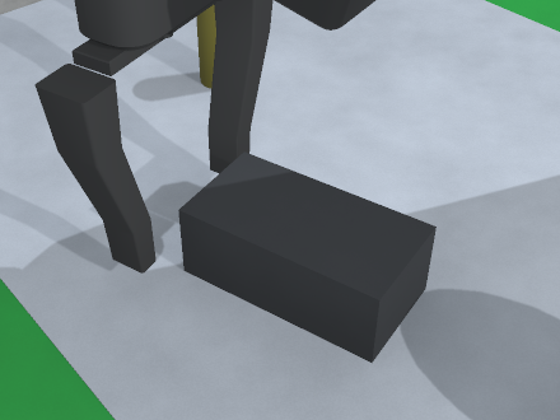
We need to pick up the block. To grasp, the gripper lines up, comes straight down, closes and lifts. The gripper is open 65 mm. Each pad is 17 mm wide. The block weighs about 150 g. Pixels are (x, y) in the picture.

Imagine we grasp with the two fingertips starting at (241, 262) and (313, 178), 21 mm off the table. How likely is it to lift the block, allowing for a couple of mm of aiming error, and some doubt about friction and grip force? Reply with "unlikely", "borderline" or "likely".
borderline
